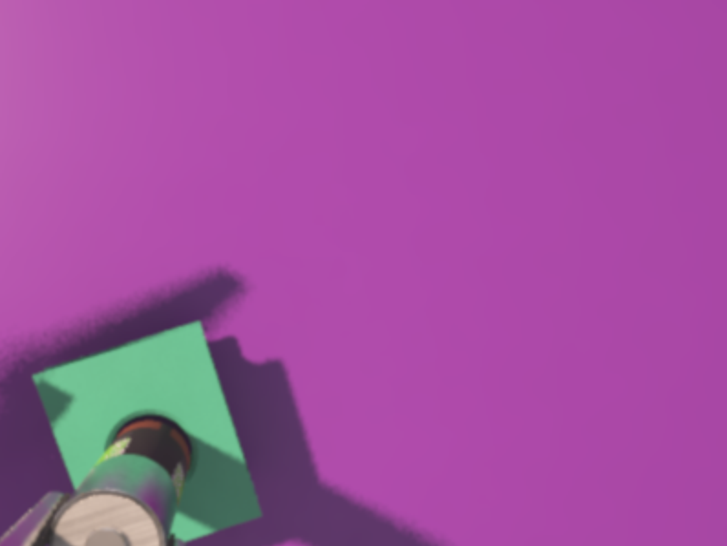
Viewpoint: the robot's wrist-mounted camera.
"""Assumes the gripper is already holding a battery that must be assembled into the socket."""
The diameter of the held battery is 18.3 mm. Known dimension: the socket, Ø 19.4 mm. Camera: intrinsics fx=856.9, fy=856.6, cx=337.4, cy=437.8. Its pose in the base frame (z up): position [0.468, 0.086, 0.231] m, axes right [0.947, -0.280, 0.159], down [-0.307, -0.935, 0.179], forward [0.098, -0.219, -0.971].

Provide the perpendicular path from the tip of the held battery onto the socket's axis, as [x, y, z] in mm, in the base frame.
[0.3, 0.4, 0.0]
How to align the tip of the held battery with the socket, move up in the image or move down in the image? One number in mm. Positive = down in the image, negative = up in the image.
0
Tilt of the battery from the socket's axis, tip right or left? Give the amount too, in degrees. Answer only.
3.0 deg right
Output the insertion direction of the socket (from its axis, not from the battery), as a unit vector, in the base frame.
[0.00, 0.00, -1.00]
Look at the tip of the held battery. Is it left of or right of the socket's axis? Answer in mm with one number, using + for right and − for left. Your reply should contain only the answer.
0
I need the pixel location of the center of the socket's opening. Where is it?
(151, 454)
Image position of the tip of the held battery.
(150, 459)
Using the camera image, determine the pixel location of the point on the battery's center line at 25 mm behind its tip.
(137, 485)
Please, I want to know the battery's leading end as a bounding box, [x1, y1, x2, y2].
[110, 421, 189, 497]
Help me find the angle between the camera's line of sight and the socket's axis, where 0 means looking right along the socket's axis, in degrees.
11.8
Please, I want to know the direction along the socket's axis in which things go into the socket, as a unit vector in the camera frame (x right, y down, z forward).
[-0.16, -0.18, 0.97]
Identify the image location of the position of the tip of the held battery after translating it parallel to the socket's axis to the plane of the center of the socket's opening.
(150, 456)
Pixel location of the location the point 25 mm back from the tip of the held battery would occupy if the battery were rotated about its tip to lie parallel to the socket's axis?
(143, 484)
